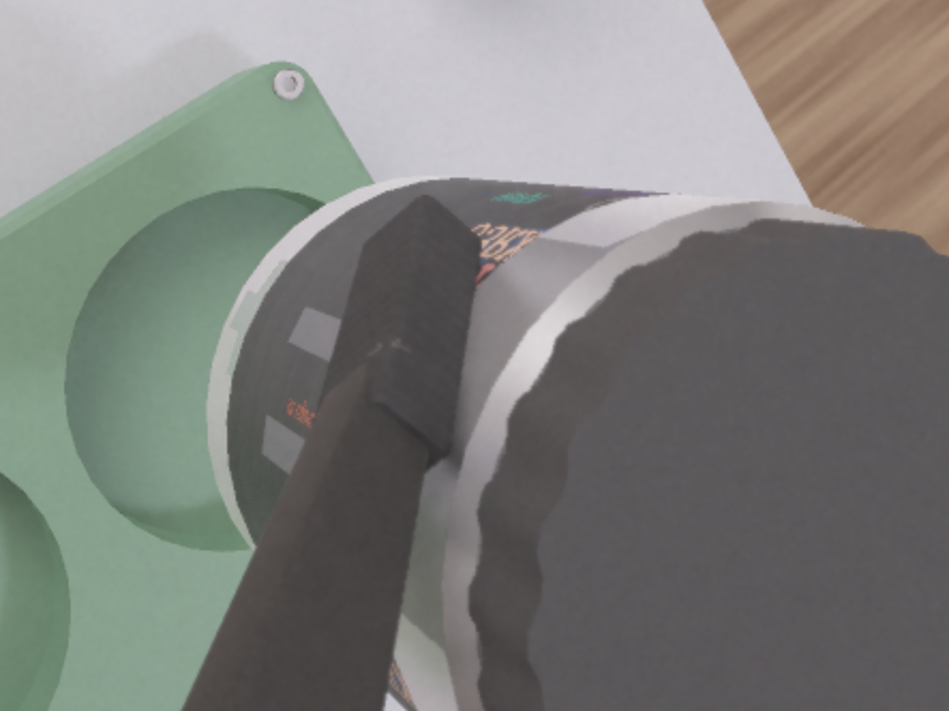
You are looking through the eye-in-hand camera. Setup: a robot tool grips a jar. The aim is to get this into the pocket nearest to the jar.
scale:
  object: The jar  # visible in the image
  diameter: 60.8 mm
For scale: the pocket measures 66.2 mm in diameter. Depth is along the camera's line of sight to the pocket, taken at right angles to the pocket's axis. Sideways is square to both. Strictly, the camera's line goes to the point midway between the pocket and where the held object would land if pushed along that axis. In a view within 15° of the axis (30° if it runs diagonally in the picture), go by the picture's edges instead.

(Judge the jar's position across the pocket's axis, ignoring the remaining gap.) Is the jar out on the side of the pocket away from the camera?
Yes

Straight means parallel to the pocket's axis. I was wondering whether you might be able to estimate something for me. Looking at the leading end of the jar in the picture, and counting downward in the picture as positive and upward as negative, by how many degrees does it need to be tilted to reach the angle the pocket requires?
+3°

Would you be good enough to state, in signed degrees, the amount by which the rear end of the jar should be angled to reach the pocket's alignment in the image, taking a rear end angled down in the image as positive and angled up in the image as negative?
-3°

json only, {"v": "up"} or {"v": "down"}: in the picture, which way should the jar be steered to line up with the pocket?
{"v": "down"}

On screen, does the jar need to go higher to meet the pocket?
No

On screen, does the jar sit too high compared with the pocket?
Yes
